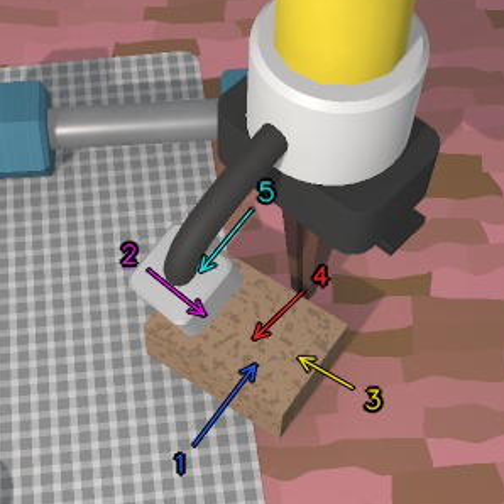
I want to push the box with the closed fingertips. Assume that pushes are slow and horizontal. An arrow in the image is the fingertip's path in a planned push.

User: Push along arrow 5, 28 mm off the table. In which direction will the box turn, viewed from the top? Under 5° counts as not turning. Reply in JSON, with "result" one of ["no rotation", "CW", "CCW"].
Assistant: {"result": "CCW"}

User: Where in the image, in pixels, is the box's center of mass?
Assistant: [244, 339]

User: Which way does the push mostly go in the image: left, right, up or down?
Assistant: down

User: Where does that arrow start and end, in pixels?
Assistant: From [251, 209] to [200, 271]
